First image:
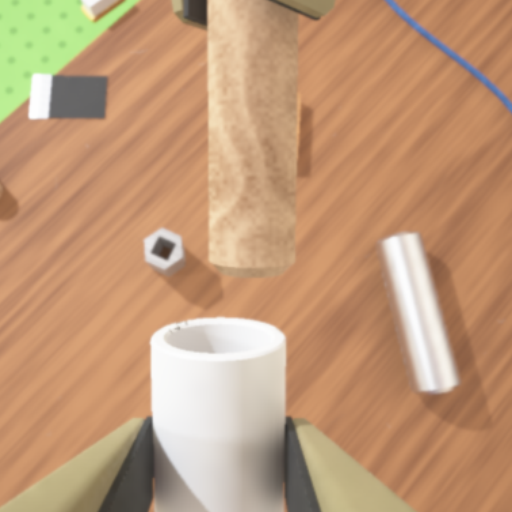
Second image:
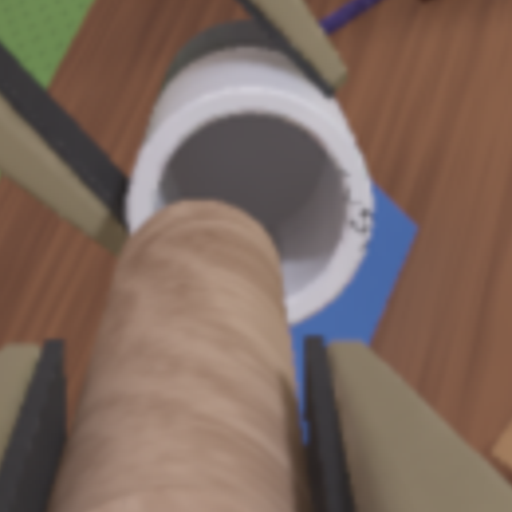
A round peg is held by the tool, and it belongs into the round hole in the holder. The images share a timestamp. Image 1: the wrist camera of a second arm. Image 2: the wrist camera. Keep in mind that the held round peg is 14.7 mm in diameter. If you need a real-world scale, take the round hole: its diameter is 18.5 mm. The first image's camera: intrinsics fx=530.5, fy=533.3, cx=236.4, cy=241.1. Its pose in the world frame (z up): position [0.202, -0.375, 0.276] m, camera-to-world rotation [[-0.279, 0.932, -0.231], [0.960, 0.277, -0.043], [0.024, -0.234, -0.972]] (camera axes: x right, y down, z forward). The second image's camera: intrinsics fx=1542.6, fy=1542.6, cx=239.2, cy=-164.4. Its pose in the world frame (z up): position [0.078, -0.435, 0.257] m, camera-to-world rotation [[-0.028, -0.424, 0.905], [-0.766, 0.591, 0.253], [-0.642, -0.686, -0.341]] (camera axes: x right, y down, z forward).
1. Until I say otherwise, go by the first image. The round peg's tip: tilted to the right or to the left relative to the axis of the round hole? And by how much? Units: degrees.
0°

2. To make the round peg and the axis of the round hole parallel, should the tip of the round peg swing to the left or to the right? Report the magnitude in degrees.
0°

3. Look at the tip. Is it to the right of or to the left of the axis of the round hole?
right

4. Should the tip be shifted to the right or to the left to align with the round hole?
left

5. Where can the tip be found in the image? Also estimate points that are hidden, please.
(252, 272)

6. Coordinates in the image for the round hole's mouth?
(218, 335)

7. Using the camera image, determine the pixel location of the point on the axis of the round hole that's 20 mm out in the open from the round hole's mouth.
(218, 221)

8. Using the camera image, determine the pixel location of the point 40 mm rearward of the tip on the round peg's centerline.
(252, 29)

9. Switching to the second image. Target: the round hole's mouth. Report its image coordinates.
(250, 210)

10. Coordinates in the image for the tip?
(199, 278)

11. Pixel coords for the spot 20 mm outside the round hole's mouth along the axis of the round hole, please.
(253, 263)

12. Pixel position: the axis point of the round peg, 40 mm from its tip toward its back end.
(186, 448)

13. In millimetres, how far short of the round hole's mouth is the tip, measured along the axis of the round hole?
11.4 mm

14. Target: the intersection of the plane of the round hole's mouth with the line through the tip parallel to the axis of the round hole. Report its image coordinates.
(201, 247)

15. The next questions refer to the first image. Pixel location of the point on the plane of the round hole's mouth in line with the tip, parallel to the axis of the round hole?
(251, 336)
